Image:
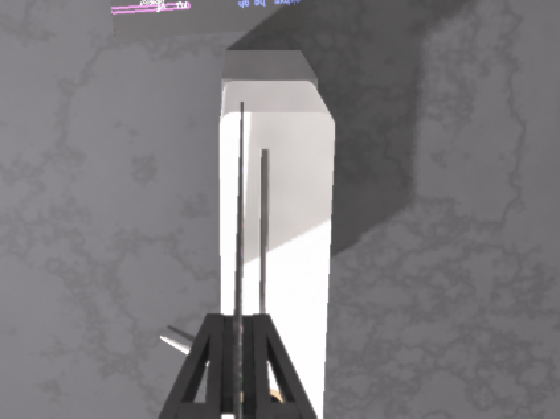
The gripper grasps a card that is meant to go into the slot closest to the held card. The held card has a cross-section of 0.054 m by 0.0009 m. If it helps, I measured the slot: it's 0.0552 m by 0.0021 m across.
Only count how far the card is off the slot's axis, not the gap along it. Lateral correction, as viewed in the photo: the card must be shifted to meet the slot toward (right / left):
Right
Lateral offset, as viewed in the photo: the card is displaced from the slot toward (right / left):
Left
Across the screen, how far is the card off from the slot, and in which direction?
6 mm to the left
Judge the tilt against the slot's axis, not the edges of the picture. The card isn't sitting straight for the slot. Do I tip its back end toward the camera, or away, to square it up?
Toward
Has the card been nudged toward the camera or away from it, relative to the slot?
Toward it
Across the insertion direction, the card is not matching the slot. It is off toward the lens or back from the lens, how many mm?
Toward the lens, 17 mm.
